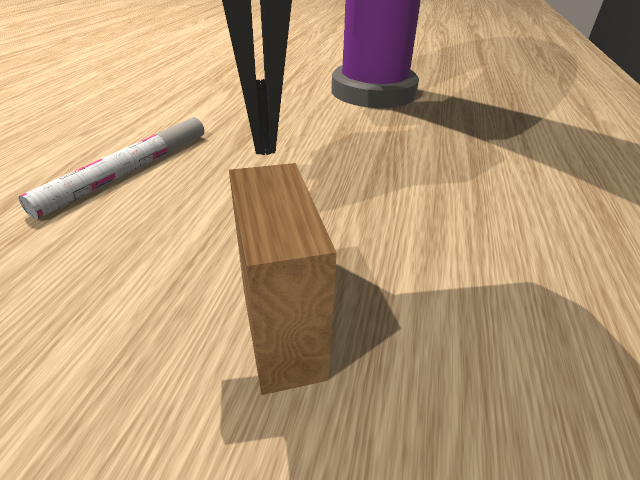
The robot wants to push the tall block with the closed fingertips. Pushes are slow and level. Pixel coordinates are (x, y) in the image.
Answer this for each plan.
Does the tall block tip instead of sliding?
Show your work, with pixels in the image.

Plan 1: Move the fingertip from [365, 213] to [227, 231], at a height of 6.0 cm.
Center of mass: [278, 276]
The push is 6.0 cm up, and the edge of the base is 1.4 cm past the center of mass.
Tipping takes table friction over about 0.2, and most tables have more.
Answer: Yes
